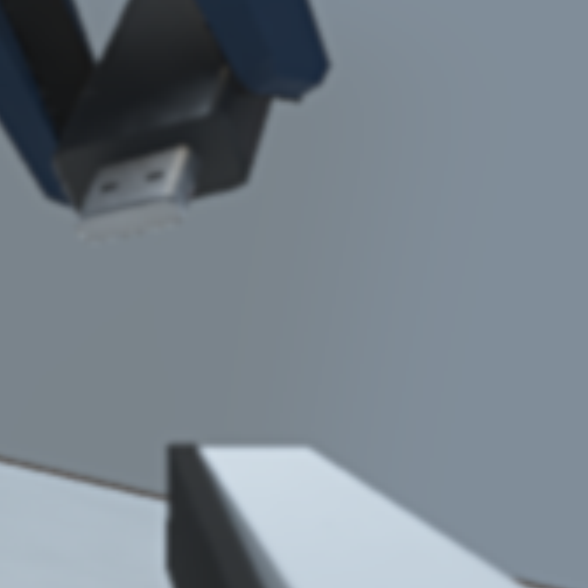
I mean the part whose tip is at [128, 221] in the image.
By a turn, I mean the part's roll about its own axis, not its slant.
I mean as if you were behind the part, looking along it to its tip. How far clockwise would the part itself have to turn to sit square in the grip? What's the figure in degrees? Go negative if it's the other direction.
+17
